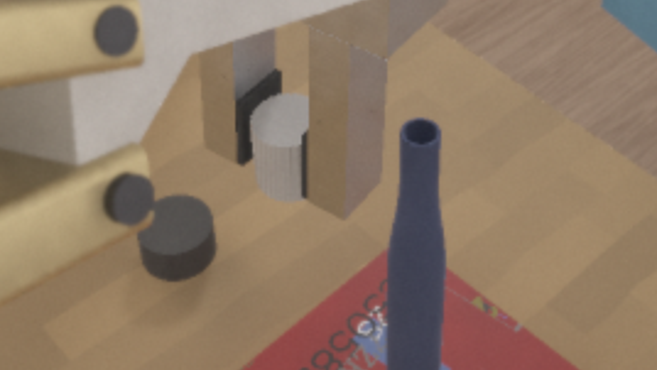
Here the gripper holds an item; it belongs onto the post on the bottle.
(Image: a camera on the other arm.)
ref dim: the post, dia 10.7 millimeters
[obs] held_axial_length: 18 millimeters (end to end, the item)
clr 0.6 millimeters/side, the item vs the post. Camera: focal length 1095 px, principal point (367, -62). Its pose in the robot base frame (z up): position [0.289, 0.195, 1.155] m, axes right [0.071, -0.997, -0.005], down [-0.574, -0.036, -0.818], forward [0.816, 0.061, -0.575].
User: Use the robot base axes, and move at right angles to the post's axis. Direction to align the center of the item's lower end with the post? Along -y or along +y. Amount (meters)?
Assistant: -y, 0.030 m
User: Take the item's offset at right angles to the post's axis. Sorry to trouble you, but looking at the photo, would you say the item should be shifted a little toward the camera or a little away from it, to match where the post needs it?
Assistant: away
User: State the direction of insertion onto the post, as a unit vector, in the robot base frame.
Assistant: [0.00, 0.00, -1.00]
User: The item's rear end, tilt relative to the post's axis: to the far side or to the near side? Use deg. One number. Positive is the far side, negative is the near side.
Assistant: -1
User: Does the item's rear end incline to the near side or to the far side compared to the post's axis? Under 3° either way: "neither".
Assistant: neither
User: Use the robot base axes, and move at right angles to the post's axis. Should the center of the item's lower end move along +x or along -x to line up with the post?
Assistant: +x
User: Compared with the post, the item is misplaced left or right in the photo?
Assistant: Left
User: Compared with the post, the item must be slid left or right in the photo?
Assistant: Right
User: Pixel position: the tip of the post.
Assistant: (420, 131)
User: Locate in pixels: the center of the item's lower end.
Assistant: (292, 174)
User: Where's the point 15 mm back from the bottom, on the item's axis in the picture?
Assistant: (288, 129)
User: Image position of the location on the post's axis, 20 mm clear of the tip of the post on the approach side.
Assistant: (422, 74)
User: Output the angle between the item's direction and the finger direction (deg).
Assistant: 5°
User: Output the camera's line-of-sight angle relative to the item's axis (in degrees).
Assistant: 42°
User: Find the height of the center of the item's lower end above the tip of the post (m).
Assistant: 0.010 m
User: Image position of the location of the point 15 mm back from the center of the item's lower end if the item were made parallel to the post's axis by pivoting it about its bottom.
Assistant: (289, 128)
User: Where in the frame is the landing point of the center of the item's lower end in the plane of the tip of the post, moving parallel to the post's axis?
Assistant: (293, 202)
